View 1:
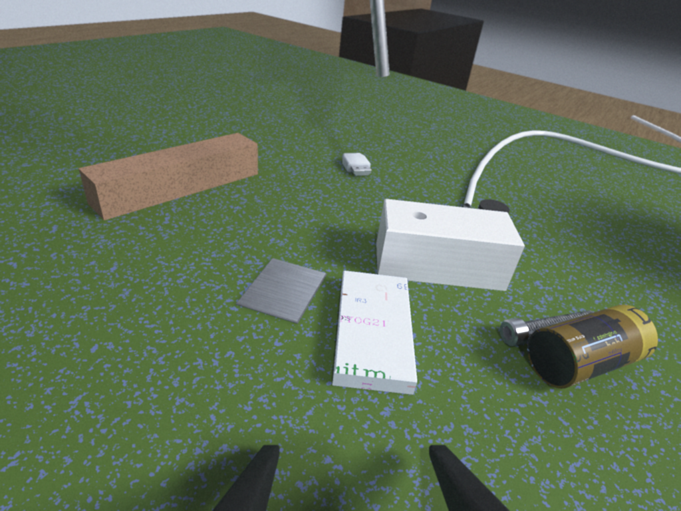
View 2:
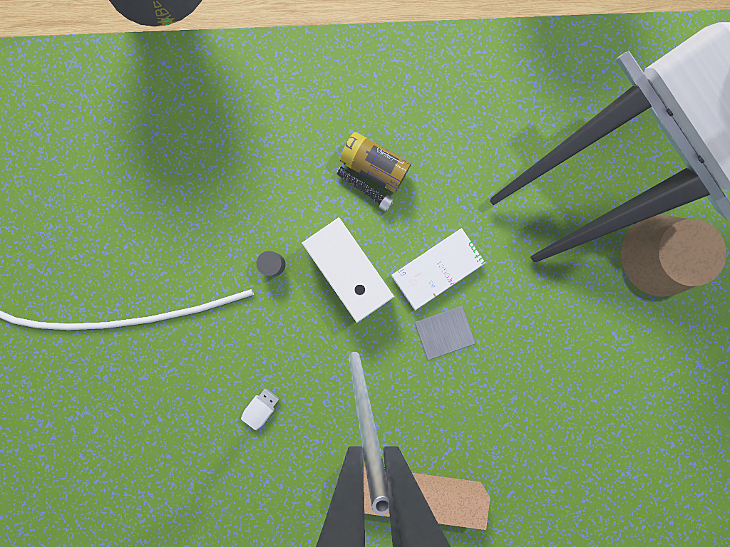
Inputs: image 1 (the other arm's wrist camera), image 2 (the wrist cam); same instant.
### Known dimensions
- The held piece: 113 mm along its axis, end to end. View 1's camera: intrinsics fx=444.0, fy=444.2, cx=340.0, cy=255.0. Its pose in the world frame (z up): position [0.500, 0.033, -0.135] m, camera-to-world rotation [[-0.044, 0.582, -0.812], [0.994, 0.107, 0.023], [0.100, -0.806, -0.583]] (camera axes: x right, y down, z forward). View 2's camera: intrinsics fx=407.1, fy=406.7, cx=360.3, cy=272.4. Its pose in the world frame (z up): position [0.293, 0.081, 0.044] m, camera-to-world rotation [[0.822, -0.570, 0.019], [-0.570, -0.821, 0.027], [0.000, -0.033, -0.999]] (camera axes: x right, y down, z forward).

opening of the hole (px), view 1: (419, 215)
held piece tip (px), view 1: (382, 75)
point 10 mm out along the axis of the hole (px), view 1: (423, 199)
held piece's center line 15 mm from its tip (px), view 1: (380, 42)
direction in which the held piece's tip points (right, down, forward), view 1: [0.14, 0.84, 0.53]
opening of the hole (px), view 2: (359, 289)
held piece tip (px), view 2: (354, 356)
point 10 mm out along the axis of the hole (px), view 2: (359, 290)
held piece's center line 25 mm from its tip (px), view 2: (357, 376)
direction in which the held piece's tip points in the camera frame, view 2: [-0.09, -0.19, 0.98]
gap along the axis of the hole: 63.5 mm
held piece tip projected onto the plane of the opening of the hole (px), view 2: (355, 341)
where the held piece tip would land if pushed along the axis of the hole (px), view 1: (365, 189)
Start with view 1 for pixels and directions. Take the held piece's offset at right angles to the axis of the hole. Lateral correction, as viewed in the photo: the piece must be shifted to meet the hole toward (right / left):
Right
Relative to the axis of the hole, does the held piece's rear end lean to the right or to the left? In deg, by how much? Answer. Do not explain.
14° left
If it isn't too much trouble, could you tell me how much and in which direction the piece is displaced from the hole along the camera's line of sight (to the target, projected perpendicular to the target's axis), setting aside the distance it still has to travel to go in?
19.7 mm away from the camera
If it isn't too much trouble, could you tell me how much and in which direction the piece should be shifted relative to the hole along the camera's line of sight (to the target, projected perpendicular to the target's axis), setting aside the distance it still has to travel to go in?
19.7 mm toward the camera
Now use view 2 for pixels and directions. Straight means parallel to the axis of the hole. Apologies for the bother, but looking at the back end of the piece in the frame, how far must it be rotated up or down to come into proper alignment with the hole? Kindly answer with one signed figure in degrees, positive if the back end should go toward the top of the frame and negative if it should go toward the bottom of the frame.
+13°
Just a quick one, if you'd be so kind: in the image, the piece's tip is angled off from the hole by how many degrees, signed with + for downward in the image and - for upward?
-13°
